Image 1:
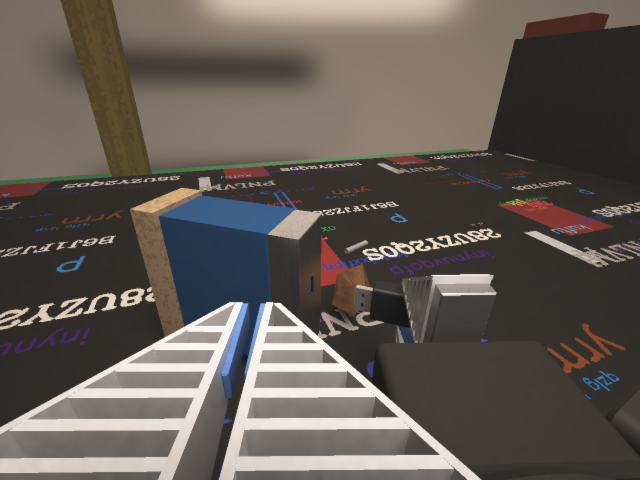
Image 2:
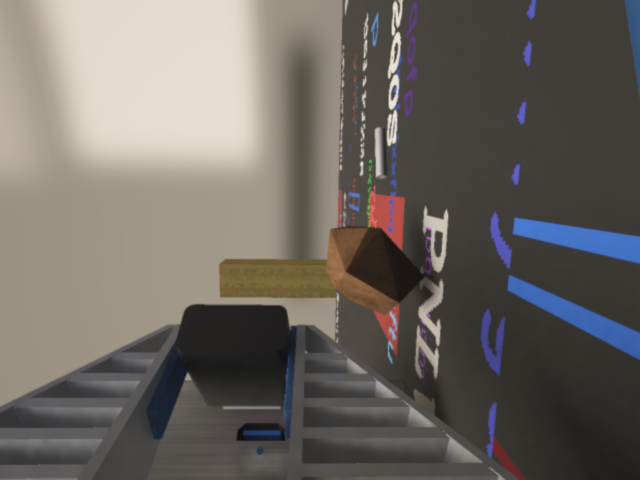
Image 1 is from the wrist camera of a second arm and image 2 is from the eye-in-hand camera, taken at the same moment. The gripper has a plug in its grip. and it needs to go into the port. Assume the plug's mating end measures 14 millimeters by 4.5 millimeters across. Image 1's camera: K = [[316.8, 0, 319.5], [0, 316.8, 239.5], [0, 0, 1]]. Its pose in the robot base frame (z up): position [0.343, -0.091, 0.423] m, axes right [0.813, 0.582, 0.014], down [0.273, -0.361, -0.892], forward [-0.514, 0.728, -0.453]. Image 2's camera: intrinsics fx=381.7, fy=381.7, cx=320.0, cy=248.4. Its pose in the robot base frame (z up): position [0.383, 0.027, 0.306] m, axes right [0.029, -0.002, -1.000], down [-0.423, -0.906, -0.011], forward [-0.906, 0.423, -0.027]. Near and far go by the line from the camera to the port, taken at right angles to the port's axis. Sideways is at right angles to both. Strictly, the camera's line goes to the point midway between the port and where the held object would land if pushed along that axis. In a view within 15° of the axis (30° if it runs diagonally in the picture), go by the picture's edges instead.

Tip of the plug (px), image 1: x=355, y=295
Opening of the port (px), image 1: x=311, y=287
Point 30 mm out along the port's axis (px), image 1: x=365, y=298
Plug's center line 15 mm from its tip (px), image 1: x=383, y=302
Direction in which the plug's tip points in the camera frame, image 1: [-0.95, -0.16, 0.28]
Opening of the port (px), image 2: x=261, y=431
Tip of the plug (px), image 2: x=253, y=400
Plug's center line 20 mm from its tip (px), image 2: x=243, y=365
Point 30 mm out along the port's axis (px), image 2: x=250, y=392
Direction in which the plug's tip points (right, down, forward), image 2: [-0.03, 0.67, 0.74]
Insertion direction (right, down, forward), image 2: [-0.03, 0.67, 0.74]
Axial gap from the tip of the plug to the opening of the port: 25 mm
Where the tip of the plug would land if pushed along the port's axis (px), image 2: x=261, y=431
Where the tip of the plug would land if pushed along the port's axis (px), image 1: x=311, y=286
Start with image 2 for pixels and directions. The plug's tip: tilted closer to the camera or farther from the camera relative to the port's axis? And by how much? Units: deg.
0°
